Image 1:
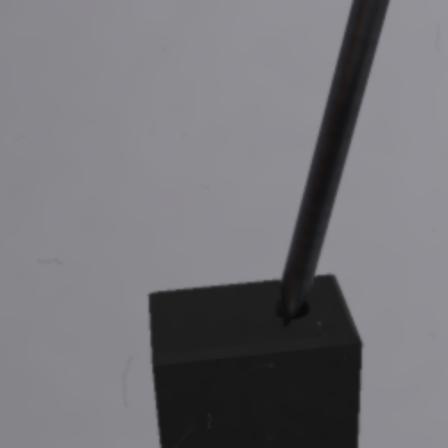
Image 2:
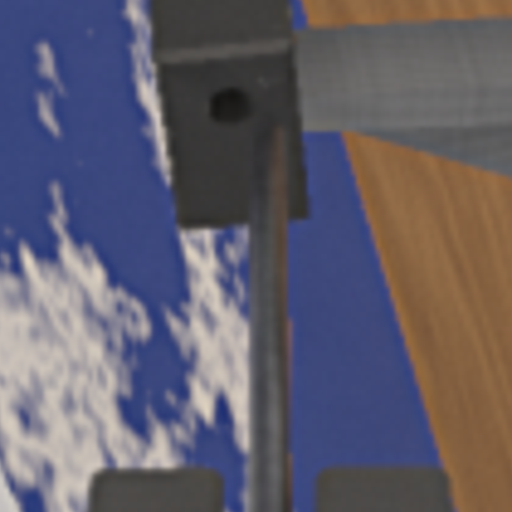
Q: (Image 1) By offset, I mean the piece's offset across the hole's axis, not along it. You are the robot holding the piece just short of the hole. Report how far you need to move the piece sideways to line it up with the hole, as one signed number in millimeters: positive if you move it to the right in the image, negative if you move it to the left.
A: +1 mm

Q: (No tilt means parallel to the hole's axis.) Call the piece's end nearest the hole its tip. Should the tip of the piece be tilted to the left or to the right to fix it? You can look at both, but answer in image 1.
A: The tip should be tilted to the right.

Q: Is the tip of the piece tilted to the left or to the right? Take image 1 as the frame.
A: The tip is tilted to the left.

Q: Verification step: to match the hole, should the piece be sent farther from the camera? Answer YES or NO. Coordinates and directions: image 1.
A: YES

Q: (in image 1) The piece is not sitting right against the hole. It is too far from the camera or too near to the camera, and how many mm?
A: Too near to the camera, by 3 mm.

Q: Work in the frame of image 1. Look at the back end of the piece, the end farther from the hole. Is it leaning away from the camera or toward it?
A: Away

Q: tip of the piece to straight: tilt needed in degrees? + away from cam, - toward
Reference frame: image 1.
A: +4°

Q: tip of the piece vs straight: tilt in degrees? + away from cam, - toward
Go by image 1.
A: -4°
